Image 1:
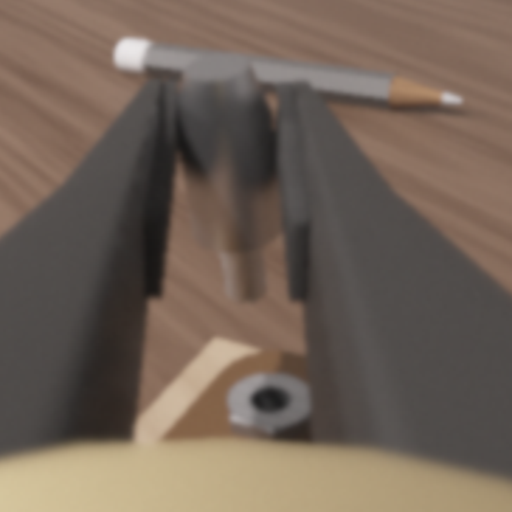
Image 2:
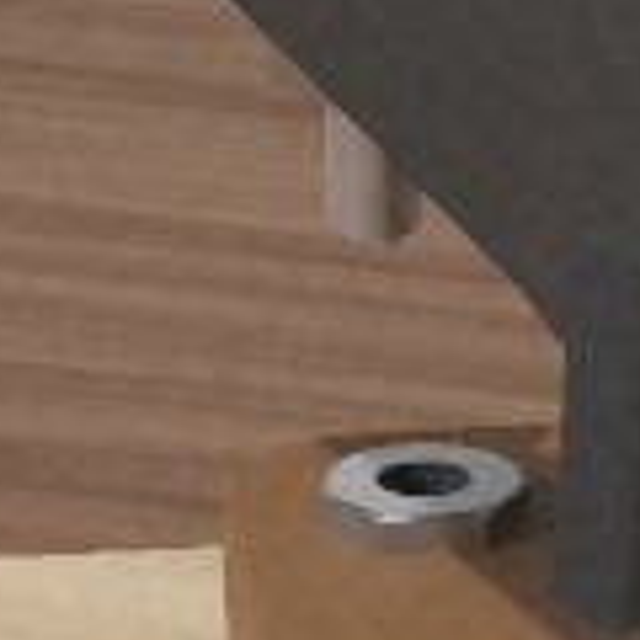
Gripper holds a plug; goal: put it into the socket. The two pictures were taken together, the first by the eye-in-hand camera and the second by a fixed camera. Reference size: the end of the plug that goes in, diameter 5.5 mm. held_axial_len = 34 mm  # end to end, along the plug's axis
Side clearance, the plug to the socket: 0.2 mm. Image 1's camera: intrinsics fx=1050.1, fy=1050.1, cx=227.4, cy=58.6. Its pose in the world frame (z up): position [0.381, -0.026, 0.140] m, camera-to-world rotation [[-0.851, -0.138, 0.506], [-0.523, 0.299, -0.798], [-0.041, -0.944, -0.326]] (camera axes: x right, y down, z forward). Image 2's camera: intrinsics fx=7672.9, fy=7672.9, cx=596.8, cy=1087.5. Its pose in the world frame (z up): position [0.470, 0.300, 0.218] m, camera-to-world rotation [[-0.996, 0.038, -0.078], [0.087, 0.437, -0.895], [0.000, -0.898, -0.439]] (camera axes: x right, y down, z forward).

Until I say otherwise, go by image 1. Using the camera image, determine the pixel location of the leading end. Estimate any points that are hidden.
(247, 295)
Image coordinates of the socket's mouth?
(270, 399)
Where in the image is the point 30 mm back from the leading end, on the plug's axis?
(220, 95)
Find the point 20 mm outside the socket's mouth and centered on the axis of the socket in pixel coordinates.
(266, 272)
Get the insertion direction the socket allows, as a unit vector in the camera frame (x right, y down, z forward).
[0.04, 0.94, 0.33]
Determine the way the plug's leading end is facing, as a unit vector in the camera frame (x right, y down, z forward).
[0.12, 0.91, 0.40]
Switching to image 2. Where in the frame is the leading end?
(374, 232)
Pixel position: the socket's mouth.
(423, 479)
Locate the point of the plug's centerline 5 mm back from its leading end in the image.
(372, 155)
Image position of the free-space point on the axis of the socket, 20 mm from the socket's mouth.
(420, 163)
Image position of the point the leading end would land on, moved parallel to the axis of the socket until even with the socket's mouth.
(378, 483)
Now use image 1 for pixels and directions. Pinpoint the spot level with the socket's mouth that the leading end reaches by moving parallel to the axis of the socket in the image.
(251, 395)
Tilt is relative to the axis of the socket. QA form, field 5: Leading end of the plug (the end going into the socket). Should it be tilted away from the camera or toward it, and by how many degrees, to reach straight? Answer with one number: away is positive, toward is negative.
-4.9°
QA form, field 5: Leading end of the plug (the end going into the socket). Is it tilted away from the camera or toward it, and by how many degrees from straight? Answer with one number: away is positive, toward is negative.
4.9°
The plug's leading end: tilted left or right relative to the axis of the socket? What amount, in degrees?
Right, 4.4°
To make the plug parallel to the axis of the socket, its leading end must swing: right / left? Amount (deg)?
Left, 4.4°
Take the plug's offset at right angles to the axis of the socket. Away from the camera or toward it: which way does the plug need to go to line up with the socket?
toward
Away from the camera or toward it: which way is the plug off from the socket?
away
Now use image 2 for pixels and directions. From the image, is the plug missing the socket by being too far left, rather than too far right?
Yes
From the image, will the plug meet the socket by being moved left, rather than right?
No
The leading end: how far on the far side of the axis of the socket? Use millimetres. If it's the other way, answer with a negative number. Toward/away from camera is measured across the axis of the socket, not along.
-0.5
